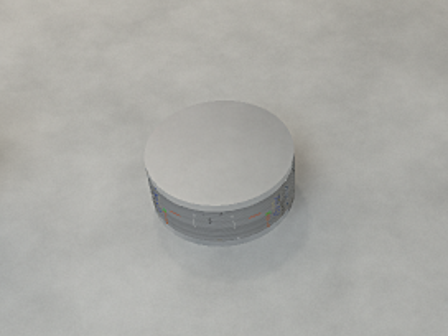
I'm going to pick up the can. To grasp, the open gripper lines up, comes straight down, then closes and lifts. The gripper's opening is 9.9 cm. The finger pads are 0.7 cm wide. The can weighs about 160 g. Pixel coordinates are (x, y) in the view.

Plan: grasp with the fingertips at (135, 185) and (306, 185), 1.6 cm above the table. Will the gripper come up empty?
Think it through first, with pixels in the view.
Way in: clear.
The fingers overlap it by 1.9 cm from their tips.
Width at the pads: 8.3 cm
Once gripped, the pads press on it about 10° from head-on.
Weight: about 160 g
Center of mass: (221, 171), 1.0 cm horizontally from the middle of where it's gripped
The pads can hold that.
Answer: No.
